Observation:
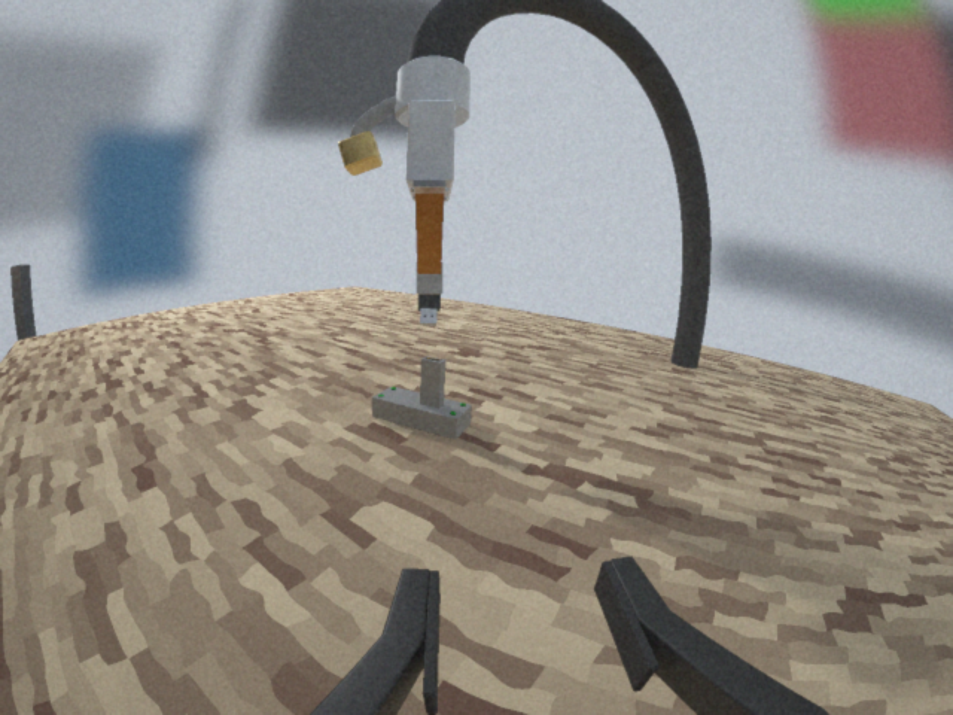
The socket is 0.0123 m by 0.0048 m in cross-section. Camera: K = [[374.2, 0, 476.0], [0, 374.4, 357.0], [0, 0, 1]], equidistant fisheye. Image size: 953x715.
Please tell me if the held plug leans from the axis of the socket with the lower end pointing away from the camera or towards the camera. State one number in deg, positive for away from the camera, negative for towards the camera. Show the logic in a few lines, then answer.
If it were straight, the held plug would be seen about 79° from end-on
It's seen about 111° from end-on
Its back end leans 111 - 79 = 32° away from the camera, so its lower end points towards the camera
Final answer: -32
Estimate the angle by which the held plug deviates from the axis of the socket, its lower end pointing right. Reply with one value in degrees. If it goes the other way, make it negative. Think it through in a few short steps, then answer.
Lower end at (428, 324)
20 mm back along its center line: (429, 299)
If it were straight, that would be at (429, 297)
The difference has a component of 0.4 px left
At about 1.37 px/mm, that's 0.4 / 1.37 = 0.3 mm
Its back end leans asin(0.3 / 20) = 1° that way, so its lower end points right
Final answer: 1
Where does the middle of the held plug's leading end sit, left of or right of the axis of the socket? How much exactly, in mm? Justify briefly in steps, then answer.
Lower end at (428, 324), socket at (433, 359)
Gap along the axis ≈ 25.0 mm
Pushed straight in, it lands at (426, 358)
Its miss has a component of 6.9 px left
Scale that way ≈ 1.36 px/mm
Offset = 6.9 / 1.36 = 5.1 mm
Final answer: Left, 5.1 mm
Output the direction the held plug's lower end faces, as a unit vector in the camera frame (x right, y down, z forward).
[0.01, 0.96, -0.28]
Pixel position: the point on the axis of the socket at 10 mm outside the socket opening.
(434, 346)
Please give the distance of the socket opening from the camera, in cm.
27.5 cm
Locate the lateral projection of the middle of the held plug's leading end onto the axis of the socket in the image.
(435, 325)
